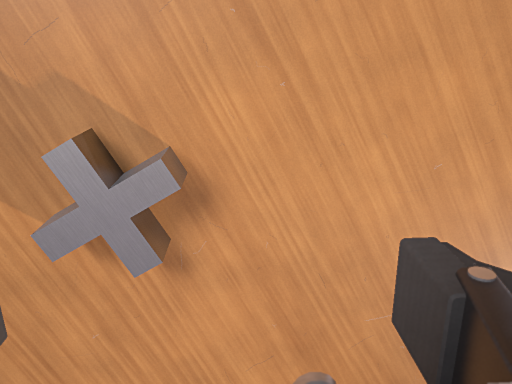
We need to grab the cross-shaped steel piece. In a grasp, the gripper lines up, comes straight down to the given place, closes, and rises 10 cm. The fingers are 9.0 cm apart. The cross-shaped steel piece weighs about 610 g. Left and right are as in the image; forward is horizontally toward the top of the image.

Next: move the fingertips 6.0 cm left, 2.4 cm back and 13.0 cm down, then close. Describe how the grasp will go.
It's held firmly, and lifts cleanly.
